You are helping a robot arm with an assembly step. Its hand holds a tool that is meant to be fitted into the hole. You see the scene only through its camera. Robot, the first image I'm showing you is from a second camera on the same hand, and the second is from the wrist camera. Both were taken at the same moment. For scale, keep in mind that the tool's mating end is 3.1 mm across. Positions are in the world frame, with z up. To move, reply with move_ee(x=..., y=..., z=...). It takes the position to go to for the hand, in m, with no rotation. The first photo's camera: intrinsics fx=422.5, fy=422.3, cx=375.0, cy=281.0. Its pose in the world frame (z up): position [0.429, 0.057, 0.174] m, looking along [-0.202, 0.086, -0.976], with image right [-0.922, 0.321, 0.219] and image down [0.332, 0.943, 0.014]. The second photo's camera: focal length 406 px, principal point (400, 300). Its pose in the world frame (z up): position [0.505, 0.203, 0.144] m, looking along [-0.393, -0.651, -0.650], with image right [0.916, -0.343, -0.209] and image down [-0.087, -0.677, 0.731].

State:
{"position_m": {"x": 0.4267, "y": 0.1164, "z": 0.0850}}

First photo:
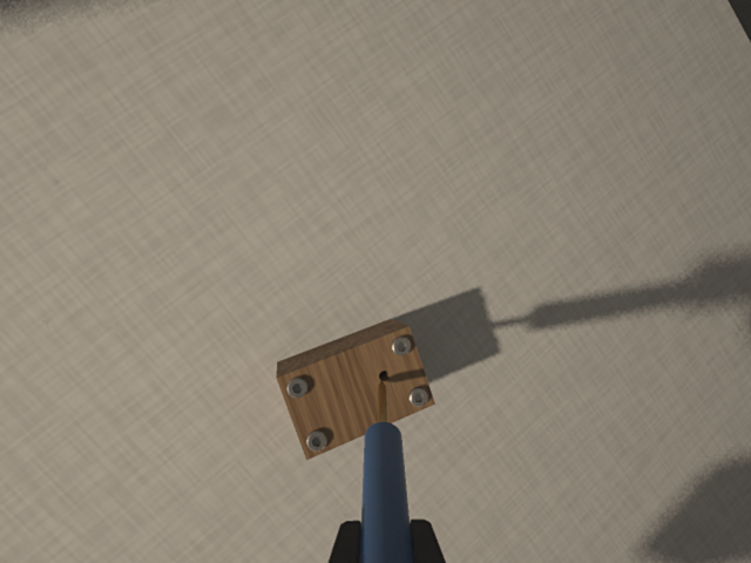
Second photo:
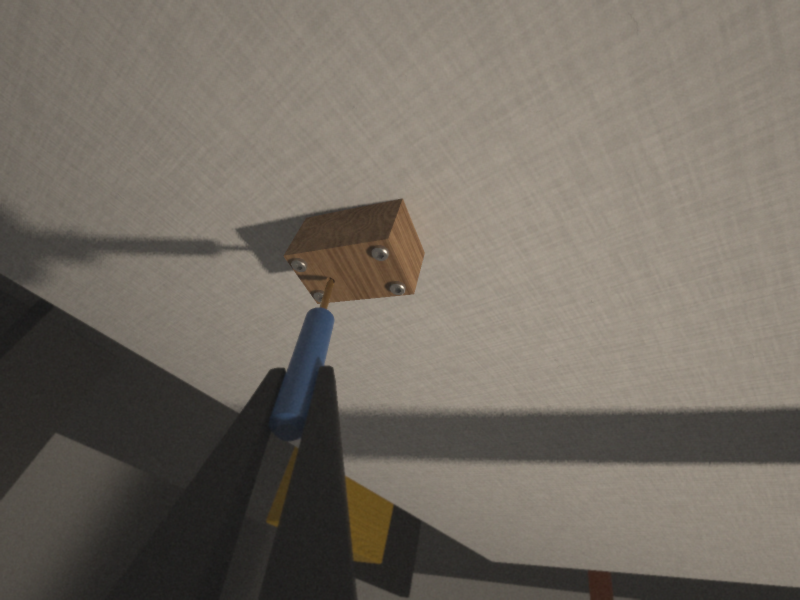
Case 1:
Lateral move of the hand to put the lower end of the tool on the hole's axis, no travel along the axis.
move_ee(x=0.4253, y=0.1151, z=0.0850)
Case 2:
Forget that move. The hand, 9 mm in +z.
move_ee(x=0.4267, y=0.1164, z=0.0940)
